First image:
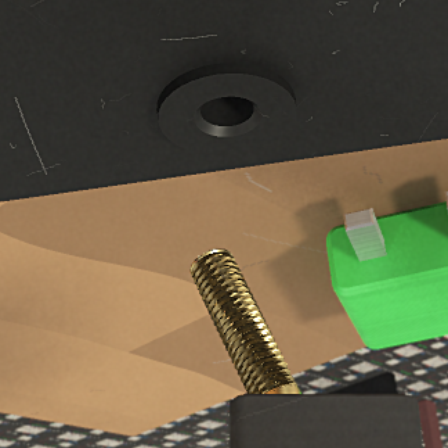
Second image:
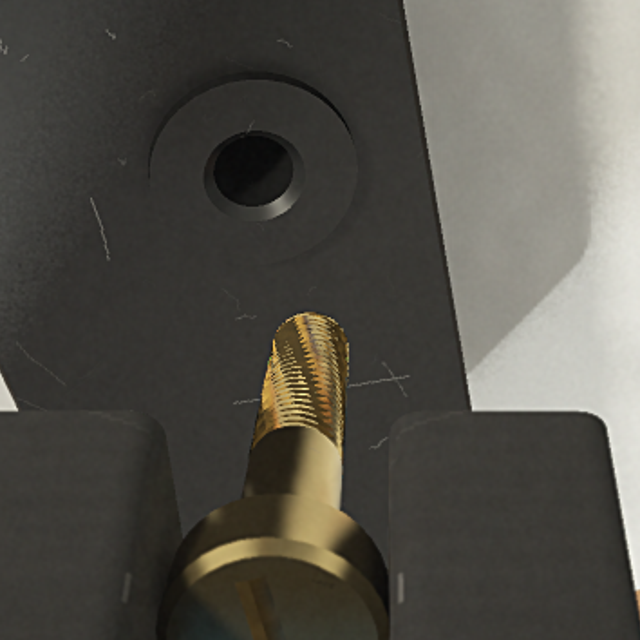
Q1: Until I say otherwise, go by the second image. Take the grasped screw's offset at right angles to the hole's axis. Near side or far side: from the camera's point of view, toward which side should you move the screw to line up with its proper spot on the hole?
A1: Near side

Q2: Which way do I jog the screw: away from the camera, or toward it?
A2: toward

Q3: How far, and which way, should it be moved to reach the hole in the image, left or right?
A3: 2 mm left

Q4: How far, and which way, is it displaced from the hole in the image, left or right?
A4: 2 mm right

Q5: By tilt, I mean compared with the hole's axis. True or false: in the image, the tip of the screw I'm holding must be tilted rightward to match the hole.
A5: False

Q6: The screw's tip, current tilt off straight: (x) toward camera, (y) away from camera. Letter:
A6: y

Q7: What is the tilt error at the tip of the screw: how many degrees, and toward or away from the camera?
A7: 17.2° away from the camera

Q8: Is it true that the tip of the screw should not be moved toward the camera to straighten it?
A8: No
